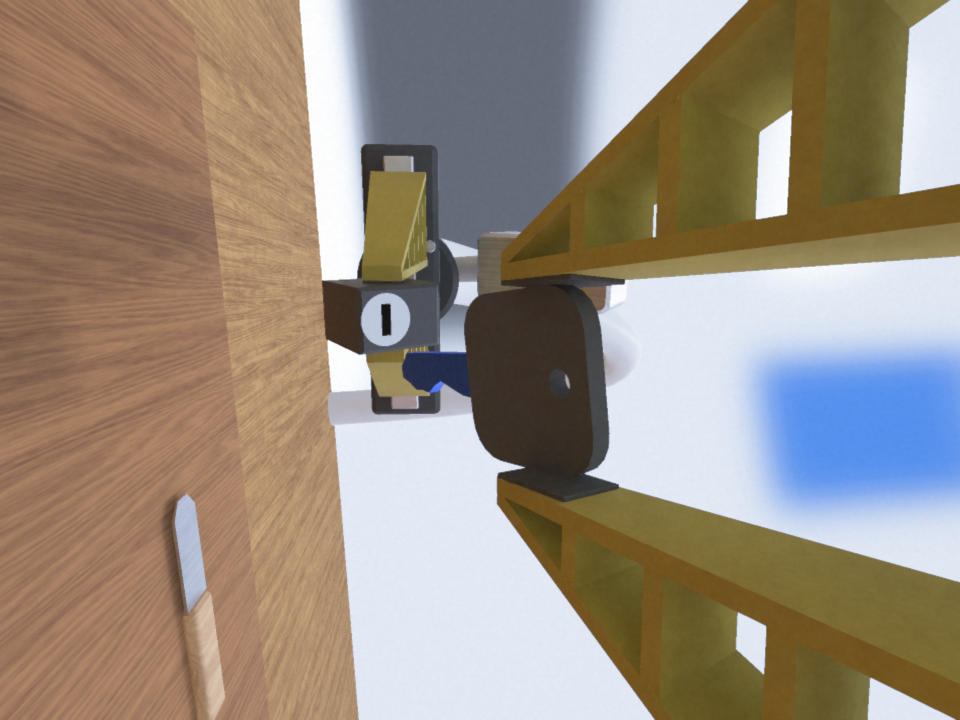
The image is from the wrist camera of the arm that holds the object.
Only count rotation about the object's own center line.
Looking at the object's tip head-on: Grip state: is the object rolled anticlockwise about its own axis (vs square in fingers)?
no
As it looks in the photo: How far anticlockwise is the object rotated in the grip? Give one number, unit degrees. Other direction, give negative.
7
